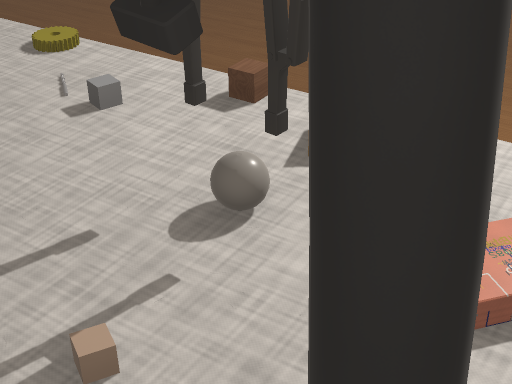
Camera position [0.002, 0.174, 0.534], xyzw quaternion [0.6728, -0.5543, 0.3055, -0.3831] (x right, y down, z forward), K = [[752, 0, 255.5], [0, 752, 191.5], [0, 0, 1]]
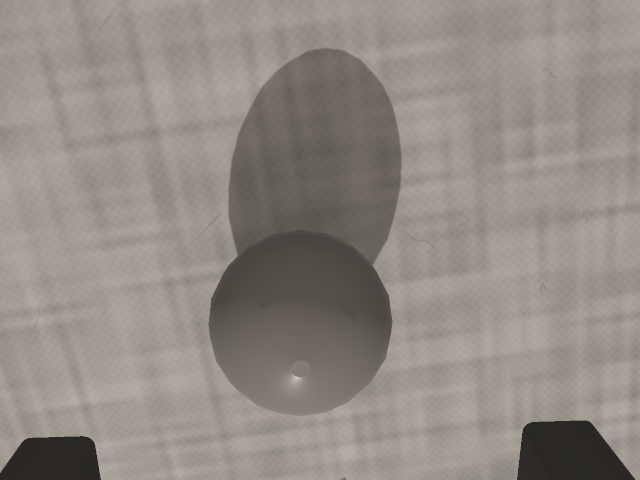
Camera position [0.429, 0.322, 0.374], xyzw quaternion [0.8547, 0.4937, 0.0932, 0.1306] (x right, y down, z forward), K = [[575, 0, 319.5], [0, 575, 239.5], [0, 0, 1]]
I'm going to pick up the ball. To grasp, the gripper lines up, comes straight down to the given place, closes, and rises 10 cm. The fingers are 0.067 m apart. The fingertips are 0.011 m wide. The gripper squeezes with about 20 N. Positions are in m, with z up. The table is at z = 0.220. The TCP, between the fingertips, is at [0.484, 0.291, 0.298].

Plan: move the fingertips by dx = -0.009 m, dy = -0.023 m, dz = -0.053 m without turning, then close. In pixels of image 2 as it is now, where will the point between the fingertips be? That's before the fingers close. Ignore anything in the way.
[208, 332]

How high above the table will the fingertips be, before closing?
0.025 m

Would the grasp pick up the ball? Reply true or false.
false
